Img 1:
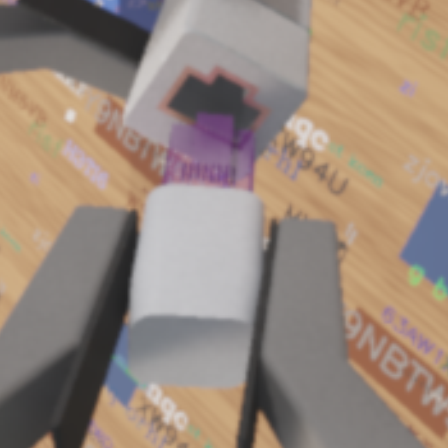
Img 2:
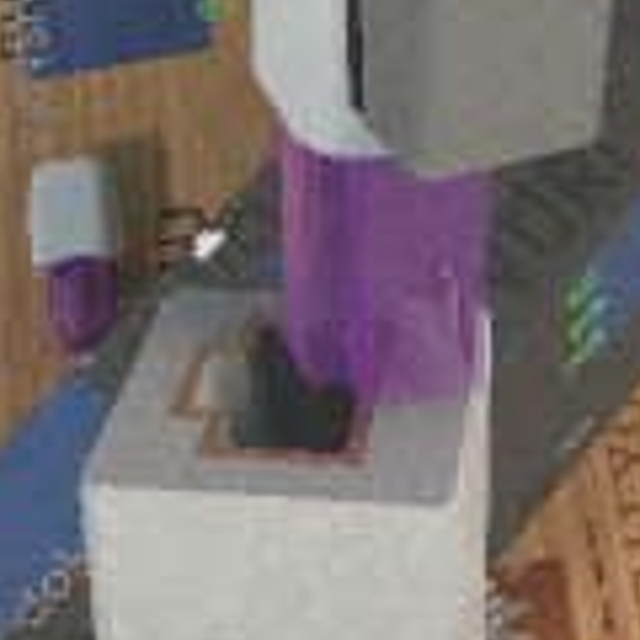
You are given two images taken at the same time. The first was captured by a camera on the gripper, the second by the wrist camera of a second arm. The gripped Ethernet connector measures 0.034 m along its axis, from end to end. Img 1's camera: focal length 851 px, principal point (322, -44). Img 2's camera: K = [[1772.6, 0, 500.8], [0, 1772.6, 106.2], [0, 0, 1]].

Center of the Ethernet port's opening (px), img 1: (214, 109)
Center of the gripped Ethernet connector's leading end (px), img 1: (211, 144)
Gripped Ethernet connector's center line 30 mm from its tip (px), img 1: (194, 321)
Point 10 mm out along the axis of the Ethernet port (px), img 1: (204, 155)
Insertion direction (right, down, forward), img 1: [0.01, -0.44, 0.90]
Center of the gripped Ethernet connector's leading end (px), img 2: (393, 352)
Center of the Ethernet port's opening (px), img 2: (300, 386)
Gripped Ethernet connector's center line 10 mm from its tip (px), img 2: (392, 188)
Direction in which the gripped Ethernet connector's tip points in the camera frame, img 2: [-0.02, 0.93, 0.36]
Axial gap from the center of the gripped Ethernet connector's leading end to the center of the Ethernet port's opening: 0.9 mm
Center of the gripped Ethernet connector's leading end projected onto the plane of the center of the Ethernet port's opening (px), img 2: (393, 365)
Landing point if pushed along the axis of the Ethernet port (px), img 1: (212, 140)
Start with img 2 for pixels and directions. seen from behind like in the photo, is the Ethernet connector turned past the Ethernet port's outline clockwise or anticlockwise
anticlockwise
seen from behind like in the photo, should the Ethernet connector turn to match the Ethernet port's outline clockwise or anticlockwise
clockwise
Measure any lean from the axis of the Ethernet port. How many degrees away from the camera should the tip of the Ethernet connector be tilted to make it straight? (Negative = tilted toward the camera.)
3.8°
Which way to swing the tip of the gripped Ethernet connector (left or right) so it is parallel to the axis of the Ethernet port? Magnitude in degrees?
Right, 0.3°
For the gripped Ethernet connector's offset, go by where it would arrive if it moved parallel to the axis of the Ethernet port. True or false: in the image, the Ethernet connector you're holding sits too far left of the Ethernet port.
False
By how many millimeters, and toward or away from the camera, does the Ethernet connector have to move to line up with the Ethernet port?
1.7 mm toward the camera.
